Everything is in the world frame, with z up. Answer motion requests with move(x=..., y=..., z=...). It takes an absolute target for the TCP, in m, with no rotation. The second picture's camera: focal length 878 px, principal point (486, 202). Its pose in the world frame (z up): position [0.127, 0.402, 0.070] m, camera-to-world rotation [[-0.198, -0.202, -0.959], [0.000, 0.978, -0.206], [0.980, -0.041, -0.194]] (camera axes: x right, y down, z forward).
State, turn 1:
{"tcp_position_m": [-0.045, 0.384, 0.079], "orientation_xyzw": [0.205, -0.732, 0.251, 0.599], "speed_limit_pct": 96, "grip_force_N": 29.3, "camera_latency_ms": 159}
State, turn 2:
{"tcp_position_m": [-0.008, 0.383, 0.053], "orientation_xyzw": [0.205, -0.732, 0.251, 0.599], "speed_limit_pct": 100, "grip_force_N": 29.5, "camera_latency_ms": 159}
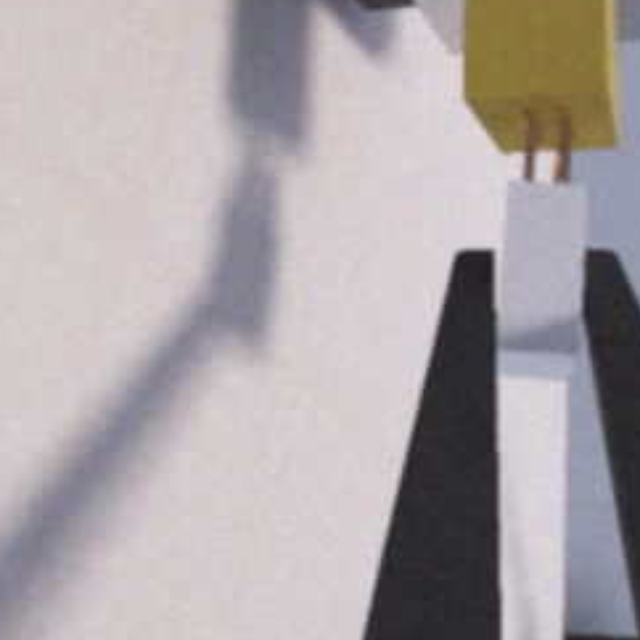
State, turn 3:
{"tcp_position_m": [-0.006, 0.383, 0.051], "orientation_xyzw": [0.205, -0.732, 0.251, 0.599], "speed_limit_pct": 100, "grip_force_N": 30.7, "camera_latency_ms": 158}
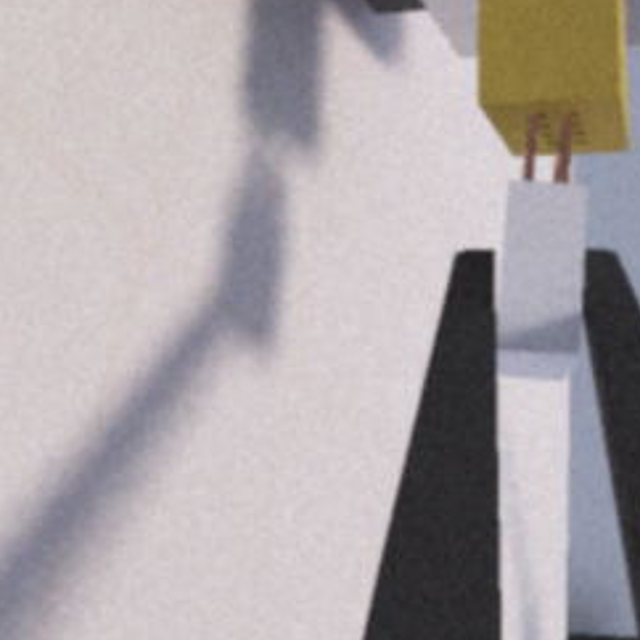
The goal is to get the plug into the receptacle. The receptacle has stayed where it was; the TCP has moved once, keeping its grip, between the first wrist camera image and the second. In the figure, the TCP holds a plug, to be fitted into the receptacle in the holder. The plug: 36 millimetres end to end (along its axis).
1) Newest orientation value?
[0.205, -0.732, 0.251, 0.599]

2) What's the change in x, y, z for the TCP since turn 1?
[0.039, -0.001, -0.028]
